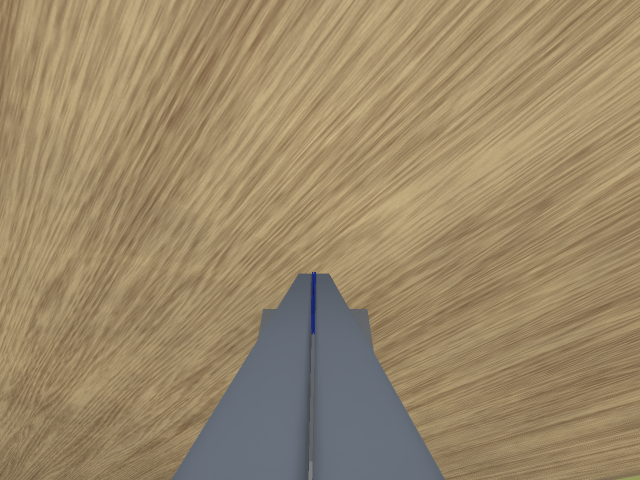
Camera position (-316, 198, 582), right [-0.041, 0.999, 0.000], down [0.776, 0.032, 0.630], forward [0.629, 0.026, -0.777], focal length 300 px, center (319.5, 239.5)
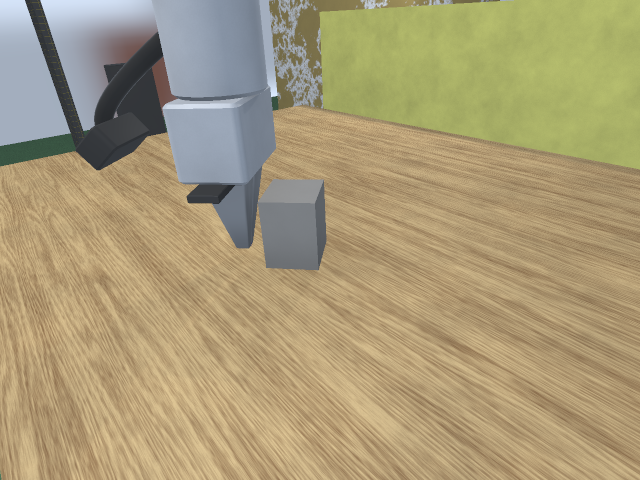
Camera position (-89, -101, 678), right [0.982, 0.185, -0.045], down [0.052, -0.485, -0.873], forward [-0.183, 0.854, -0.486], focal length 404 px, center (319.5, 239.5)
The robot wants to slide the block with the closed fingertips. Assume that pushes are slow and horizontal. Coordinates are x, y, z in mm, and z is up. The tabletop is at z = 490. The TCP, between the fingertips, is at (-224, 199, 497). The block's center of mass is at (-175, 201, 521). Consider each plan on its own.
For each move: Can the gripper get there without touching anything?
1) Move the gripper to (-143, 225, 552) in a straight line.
No.
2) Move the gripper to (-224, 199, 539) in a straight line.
Yes.
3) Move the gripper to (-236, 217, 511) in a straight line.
Yes.
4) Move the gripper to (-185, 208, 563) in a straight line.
No.
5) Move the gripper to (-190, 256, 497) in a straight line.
No.
